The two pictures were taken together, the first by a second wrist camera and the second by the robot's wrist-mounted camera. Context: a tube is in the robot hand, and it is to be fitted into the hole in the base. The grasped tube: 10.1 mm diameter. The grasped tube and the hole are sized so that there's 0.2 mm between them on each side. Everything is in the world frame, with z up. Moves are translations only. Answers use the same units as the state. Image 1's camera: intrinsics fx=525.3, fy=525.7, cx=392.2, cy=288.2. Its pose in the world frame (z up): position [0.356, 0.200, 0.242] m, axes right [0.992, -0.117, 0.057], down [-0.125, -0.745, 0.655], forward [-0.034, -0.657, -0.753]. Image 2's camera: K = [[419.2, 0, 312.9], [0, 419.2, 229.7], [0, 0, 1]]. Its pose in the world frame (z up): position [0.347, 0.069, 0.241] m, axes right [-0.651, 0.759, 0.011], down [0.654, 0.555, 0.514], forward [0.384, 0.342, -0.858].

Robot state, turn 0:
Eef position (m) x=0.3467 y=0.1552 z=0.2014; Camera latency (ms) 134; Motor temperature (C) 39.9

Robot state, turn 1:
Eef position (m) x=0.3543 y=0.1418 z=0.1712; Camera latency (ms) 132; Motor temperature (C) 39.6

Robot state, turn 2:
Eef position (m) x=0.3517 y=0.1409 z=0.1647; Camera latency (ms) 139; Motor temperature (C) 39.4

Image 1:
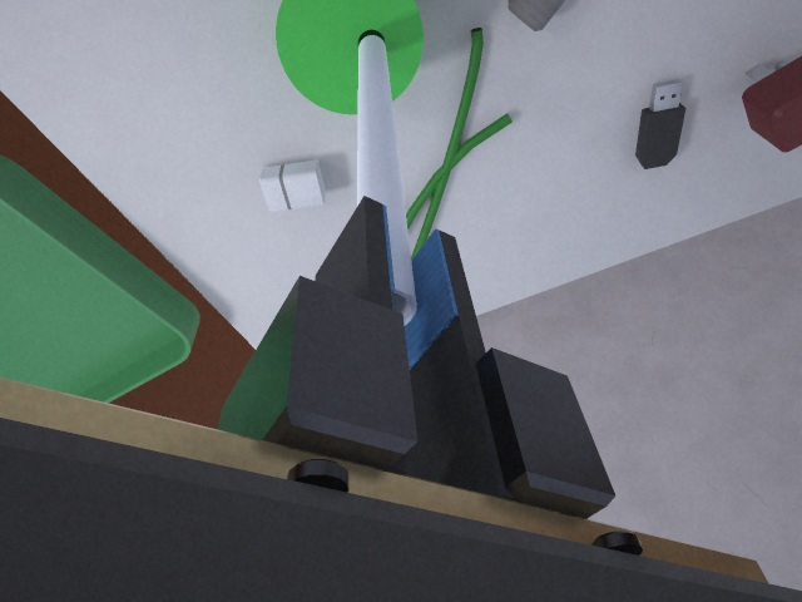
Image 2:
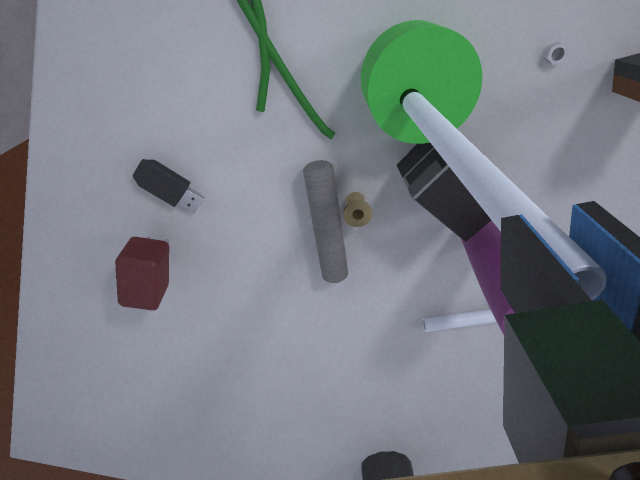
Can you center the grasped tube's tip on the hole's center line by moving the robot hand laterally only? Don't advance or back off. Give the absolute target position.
x=0.3517 y=0.1409 z=0.1647
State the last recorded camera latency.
139 ms
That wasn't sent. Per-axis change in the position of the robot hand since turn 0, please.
x=0.0050 y=-0.0143 z=-0.0367
